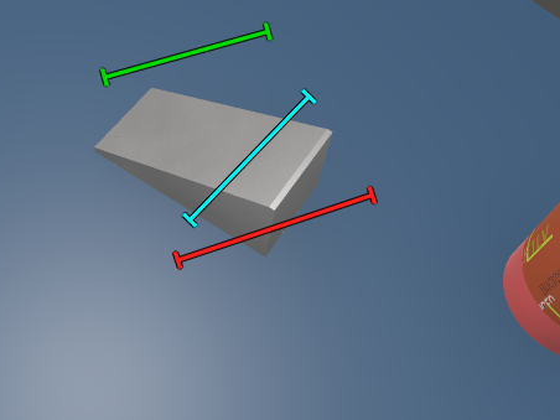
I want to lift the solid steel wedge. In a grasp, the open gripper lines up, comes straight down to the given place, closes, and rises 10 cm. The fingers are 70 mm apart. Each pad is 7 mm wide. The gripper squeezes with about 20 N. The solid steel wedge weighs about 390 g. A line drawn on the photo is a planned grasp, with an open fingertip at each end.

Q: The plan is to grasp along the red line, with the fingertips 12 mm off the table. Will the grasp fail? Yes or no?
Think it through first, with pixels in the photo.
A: Open fingertips: (177, 260) and (372, 195)
Way in: clear.
The fingers overlap it by 20 mm from their tips.
They meet a corner or a slope.
That's too steep for friction to hold.
Answer: Yes
